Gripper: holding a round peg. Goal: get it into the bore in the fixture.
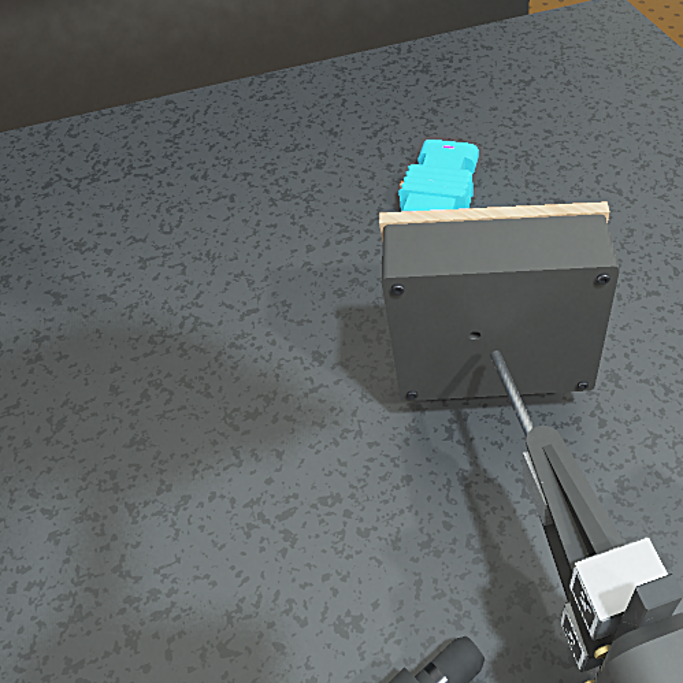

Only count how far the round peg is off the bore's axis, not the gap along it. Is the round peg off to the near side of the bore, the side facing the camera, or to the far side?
far

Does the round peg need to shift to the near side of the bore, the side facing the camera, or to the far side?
near

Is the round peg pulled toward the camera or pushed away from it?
pushed

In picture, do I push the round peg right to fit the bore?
No

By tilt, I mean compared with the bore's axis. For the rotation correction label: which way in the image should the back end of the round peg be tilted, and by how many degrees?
Left, 14°

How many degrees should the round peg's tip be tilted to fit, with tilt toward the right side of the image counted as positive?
14°

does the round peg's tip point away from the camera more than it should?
yes
